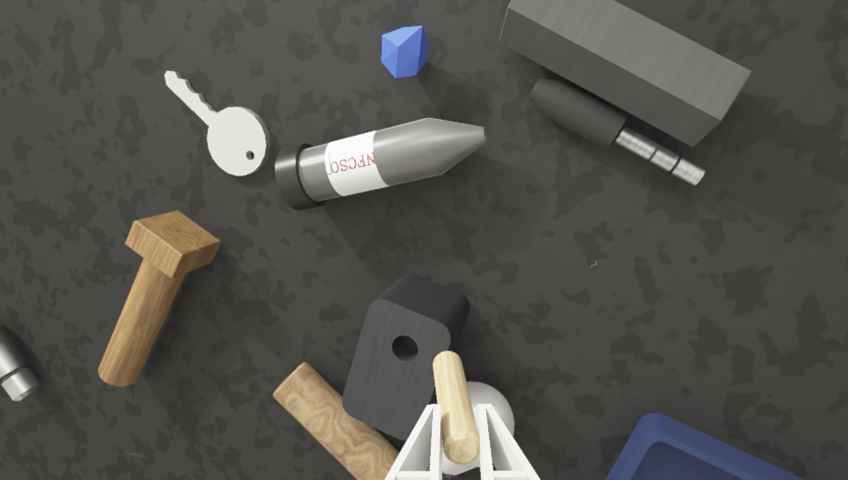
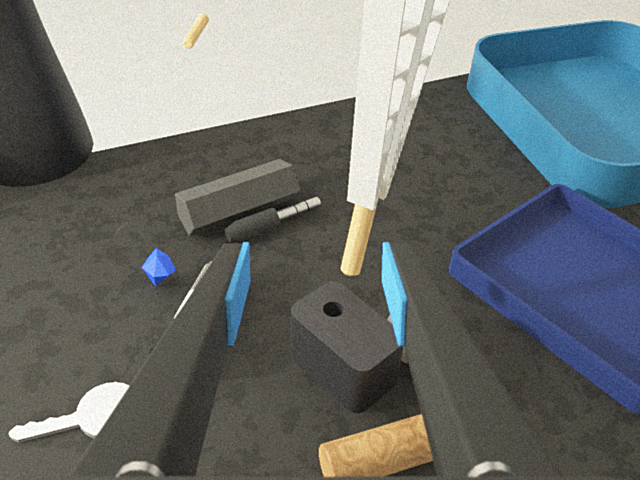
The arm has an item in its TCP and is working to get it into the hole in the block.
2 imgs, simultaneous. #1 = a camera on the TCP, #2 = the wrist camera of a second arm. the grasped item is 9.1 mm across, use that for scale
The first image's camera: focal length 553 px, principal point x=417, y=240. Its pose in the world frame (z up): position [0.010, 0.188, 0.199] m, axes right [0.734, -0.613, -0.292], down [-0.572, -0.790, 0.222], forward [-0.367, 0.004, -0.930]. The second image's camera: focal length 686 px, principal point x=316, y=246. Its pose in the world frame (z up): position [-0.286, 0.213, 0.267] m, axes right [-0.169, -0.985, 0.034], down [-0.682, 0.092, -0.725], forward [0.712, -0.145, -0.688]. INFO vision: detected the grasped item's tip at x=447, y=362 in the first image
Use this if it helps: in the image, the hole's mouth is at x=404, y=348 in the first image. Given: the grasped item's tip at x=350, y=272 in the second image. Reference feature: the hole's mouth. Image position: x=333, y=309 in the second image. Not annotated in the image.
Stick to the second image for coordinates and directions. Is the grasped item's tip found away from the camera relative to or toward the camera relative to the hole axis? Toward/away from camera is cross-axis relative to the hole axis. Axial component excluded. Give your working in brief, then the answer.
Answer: The second image: tip at x=350, y=272, hole at x=333, y=309
The first image: tip at x=447, y=362, hole at x=404, y=348
Let g be the gap along the axis, d the offset away from the second image's camera, and s the offset to the right in the second image
s ≈ 6.3 mm
In the second image it looks 17.5 mm out along the axis: 0.66 g + 0.75 d - 0.01 s = 17.5
In the first image it looks -4.9 mm out along the axis: 0.5 g - 0.75 d + 0.43 s = -4.9
Solving: g = 8.6 mm, d = 15.9 mm
Answer: Away

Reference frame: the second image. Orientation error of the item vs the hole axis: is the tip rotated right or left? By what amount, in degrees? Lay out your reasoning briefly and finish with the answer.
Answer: Tip at x=350, y=272
30 mm back along its center line: x=363, y=214
If it were straight, that would be at x=354, y=224
The difference has a component of 8.4 px right
At about 2.28 px/mm, that's 8.4 / 2.28 = 3.7 mm
Its rear end leans asin(3.7 / 30) = 7° that way, so its tip points left
Answer: Left, 7 degrees

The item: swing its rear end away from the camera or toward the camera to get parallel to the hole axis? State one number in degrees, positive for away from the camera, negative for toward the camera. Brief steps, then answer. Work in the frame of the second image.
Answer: Tip at x=350, y=272
30 mm back along its center line: x=363, y=214
If it were straight, that would be at x=354, y=224
The difference has a component of 13.1 px away from the camera
At about 1.49 px/mm, that's 13.1 / 1.49 = 8.8 mm
Its rear end leans asin(8.8 / 30) = 17° that way, so its tip points toward the camera
Answer: -17

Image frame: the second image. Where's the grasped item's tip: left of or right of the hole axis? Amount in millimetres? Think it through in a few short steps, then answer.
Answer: Tip at x=350, y=272, hole at x=333, y=309
Gap along the axis ≈ 8.5 mm
Pushed straight in, it lands at x=348, y=285
Its miss has a component of 13.5 px right
Scale that way ≈ 2.16 px/mm
Offset = 13.5 / 2.16 = 6.2 mm
Answer: Right, 6.2 mm
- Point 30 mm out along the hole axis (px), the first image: x=372, y=389
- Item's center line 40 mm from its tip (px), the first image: x=459, y=432
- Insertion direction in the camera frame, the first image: [0.29, -0.22, 0.93]
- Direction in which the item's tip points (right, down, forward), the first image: [-0.03, -0.22, 0.98]
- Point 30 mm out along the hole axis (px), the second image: x=336, y=262
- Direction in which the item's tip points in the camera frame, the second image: [-0.18, 0.88, 0.44]
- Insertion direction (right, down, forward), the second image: [-0.03, 0.73, 0.69]
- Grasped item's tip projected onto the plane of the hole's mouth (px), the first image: x=453, y=351
